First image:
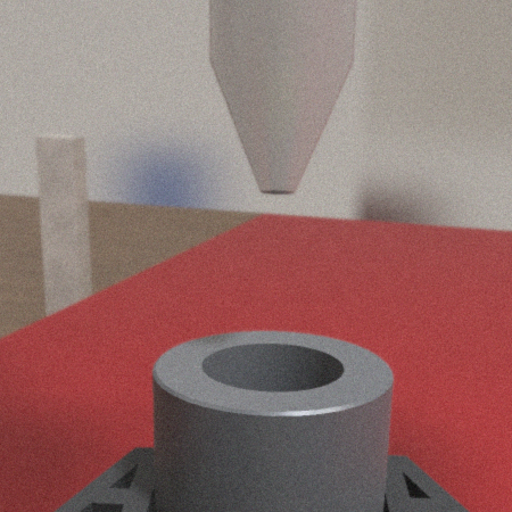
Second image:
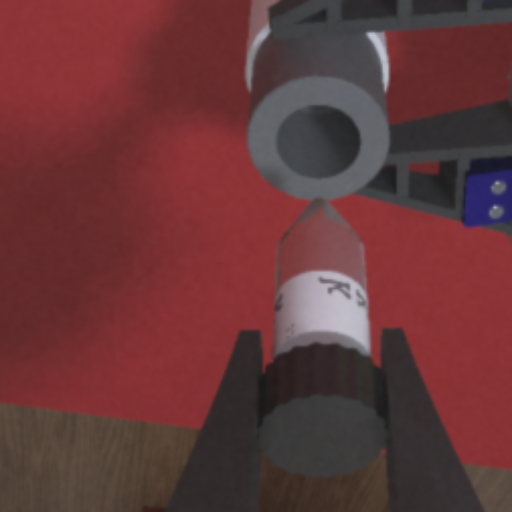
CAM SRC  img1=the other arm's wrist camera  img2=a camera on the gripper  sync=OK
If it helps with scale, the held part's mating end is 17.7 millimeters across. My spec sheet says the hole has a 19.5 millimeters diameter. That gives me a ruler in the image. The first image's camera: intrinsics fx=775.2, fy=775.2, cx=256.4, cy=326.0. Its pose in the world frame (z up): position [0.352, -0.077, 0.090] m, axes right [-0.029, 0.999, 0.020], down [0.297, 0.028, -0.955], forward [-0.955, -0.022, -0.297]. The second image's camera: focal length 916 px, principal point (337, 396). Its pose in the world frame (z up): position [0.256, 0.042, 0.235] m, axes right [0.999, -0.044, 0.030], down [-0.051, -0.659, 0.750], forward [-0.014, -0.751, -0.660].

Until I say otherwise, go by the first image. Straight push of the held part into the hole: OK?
Yes. It's lined up and straight, so slide it straight in.
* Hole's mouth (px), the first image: (272, 365)
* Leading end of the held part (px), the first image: (277, 192)
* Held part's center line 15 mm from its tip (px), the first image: (281, 69)
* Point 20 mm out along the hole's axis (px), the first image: (276, 220)
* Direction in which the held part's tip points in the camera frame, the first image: [-0.02, 0.96, 0.29]
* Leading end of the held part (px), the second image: (319, 206)
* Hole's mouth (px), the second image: (318, 143)
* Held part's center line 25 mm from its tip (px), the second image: (320, 284)
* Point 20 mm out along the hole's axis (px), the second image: (319, 195)
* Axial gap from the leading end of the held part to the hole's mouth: 23.6 mm
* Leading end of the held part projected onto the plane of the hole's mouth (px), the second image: (318, 143)
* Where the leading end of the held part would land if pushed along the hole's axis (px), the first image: (272, 365)
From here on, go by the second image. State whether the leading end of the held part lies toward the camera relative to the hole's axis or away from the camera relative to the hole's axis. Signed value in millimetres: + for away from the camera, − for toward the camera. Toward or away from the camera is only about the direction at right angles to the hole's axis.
0.0
